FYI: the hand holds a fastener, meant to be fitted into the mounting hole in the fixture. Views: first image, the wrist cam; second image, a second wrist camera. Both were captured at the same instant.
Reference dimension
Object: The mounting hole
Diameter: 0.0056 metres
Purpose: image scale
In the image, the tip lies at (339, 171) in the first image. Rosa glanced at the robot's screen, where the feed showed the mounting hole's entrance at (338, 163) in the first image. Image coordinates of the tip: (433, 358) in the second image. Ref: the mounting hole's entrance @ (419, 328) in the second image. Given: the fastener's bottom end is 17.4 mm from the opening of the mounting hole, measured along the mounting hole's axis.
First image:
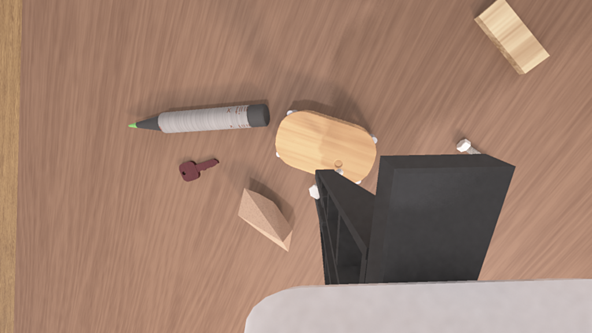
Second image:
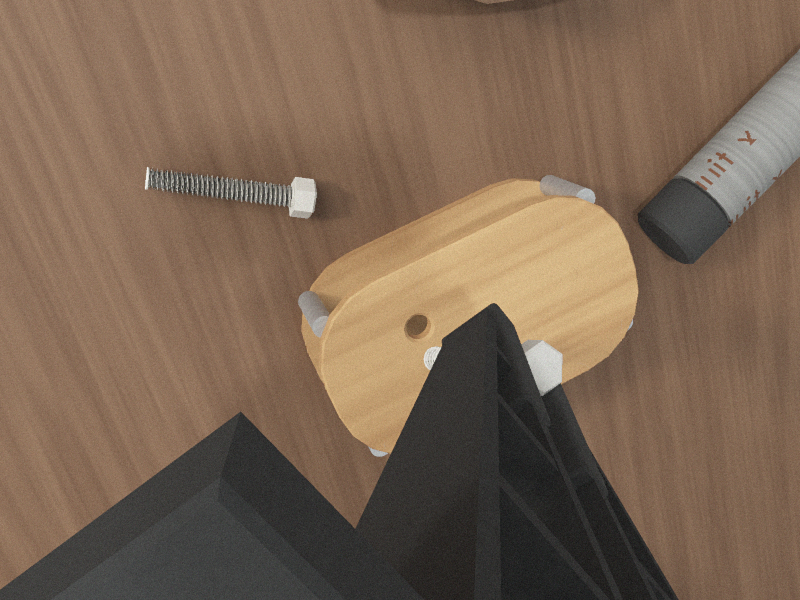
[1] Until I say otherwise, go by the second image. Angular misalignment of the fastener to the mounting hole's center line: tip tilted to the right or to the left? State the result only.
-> left
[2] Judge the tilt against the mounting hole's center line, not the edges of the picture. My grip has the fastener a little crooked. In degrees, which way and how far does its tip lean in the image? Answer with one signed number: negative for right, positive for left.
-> 12°
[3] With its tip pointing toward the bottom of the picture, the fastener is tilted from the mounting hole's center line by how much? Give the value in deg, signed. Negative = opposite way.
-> +17
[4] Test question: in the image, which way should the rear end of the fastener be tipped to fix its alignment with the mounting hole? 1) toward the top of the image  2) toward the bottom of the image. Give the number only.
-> 2
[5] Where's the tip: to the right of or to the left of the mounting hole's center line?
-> left
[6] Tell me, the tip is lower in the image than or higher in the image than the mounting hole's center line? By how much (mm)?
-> 0.3 mm lower
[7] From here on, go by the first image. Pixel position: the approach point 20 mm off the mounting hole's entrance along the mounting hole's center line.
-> (336, 170)
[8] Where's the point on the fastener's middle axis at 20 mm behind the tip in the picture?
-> (327, 182)
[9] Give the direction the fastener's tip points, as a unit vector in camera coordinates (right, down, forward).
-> [0.53, -0.31, 0.79]
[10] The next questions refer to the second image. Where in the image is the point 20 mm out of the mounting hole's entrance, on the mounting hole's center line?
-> (449, 361)
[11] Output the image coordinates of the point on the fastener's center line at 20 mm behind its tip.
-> (489, 363)
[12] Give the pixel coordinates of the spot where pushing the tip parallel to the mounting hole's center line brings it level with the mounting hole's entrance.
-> (409, 330)
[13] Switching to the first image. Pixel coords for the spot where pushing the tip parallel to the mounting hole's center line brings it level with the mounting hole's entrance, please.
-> (340, 165)
